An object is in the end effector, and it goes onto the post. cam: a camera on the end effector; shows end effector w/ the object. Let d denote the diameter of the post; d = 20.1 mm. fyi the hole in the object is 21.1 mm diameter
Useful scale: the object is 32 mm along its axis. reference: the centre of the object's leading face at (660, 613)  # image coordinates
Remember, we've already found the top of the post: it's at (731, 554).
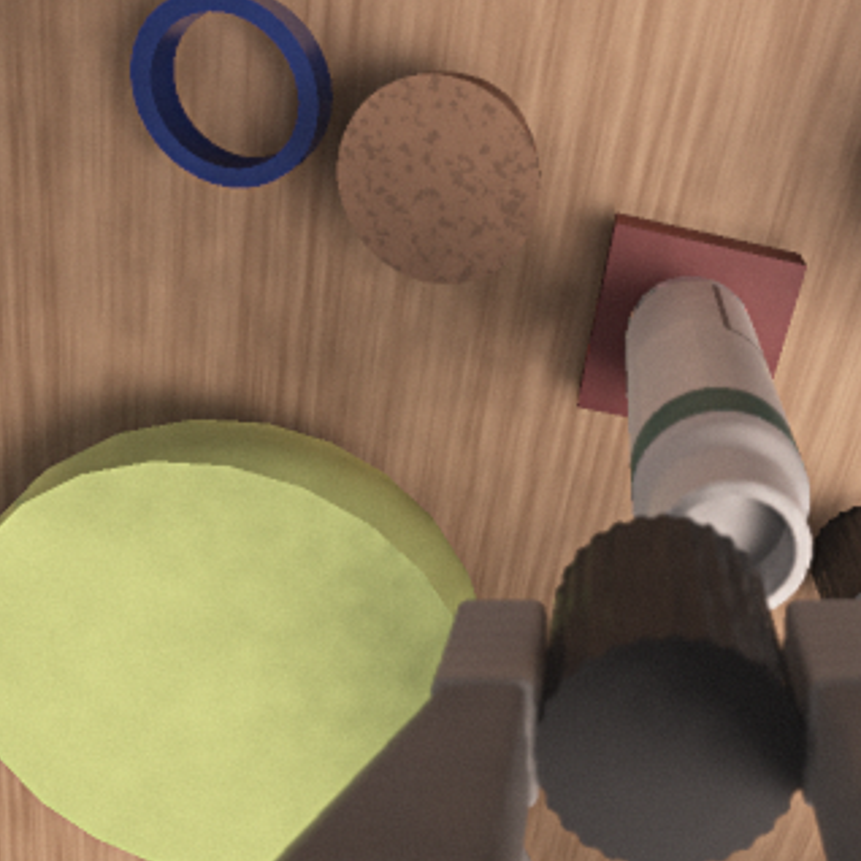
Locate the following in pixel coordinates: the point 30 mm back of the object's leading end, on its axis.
(669, 747)

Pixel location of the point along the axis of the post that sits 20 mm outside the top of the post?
(749, 644)

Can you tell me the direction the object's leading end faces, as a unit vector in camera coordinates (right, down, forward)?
[0.00, -0.38, 0.92]

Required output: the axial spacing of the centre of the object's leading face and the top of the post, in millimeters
8.0 mm

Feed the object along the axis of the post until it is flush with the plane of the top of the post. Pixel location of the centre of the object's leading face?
(657, 579)

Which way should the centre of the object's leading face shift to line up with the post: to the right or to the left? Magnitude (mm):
right, 9.5 mm

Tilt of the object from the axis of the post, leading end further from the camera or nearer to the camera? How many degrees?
further, 7.4°

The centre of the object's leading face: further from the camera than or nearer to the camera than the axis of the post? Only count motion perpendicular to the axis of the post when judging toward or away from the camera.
further
